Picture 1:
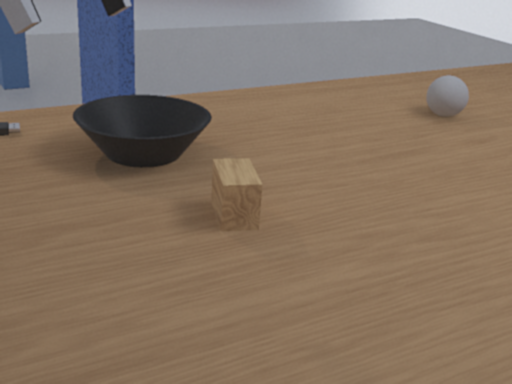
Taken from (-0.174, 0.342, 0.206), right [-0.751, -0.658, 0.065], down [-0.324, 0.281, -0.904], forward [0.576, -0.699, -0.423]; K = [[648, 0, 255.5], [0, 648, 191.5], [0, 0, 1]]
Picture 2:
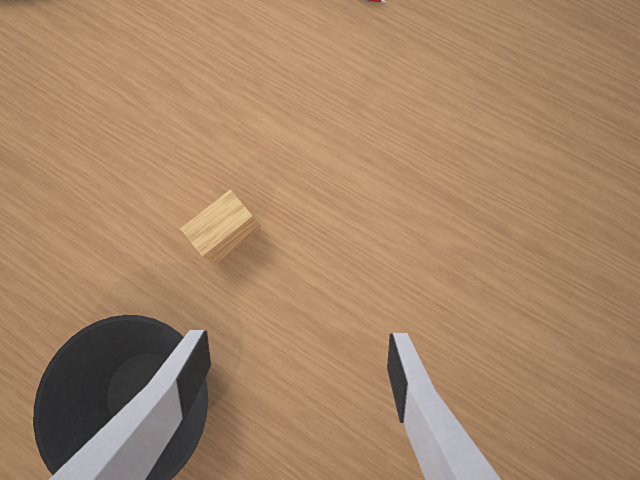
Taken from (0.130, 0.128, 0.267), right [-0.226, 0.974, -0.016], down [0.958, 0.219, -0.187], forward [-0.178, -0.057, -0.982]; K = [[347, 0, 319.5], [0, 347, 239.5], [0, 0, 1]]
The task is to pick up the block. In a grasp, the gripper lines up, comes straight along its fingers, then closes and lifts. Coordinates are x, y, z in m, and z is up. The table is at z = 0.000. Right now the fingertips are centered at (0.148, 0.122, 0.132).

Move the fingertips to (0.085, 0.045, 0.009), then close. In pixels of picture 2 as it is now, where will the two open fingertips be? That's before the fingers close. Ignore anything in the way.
(190, 222) and (276, 223)

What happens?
It's held firmly, and lifts cleanly.

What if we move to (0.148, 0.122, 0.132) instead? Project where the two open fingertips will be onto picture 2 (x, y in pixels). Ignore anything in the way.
(210, 348) and (388, 351)

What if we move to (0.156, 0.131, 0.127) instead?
(230, 372) and (404, 375)

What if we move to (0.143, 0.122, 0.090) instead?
(240, 327) and (374, 329)

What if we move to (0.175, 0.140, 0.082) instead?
(261, 398) and (395, 401)
